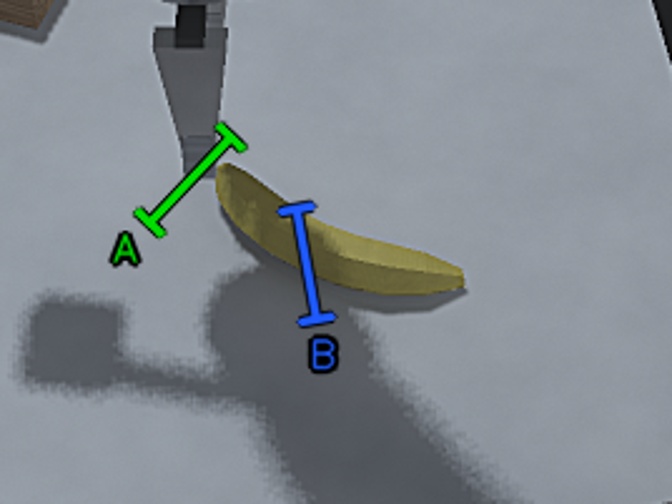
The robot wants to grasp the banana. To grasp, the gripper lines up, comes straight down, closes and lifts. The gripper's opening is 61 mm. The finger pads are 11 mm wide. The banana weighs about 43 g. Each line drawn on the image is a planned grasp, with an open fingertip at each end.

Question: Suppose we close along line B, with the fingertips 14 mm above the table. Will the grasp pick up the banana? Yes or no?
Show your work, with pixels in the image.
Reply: Open fingertips: [296, 209] and [316, 319]
Way in: a finger hits the banana at [281, 198].
Answer: No
